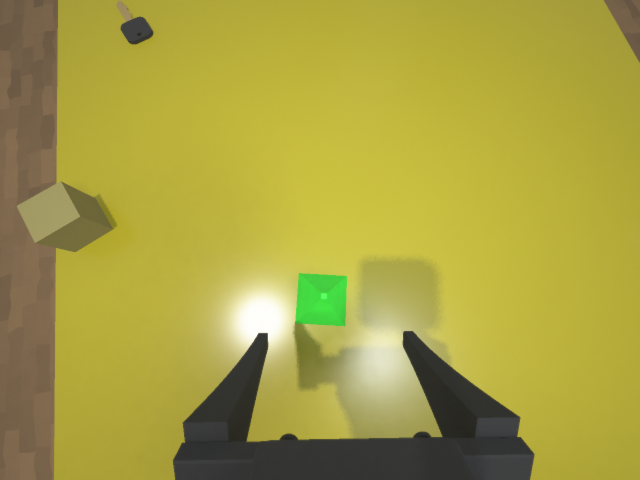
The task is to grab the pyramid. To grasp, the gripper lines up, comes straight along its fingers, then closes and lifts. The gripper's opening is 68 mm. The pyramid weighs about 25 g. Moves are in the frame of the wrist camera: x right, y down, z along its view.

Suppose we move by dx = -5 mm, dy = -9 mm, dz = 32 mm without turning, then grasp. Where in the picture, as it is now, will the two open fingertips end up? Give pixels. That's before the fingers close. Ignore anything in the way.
[269, 306] and [379, 305]

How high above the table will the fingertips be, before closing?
32 mm

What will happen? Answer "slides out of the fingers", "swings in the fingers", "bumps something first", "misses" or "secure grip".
secure grip
